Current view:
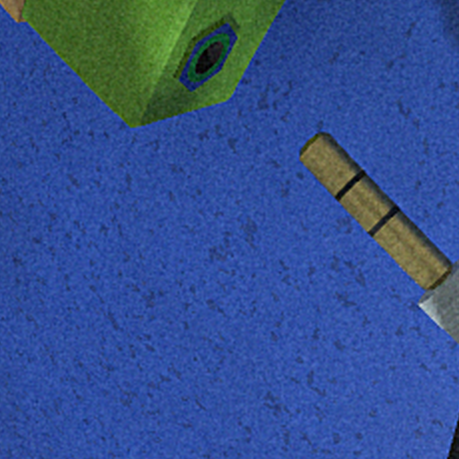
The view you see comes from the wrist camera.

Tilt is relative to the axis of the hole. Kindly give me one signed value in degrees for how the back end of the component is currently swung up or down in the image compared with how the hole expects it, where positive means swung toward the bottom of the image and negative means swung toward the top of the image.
+8°

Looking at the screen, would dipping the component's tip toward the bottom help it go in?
Yes

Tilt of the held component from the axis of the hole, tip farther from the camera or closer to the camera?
Closer
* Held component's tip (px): [310, 142]
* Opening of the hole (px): [208, 57]
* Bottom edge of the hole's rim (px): [196, 73]
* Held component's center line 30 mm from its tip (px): [441, 280]
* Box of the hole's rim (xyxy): [194, 41, 223, 74]
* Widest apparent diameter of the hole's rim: 40 px
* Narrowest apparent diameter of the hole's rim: 17 px
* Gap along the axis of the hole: 23.0 mm
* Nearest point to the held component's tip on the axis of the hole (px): [309, 142]
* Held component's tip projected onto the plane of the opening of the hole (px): [209, 57]
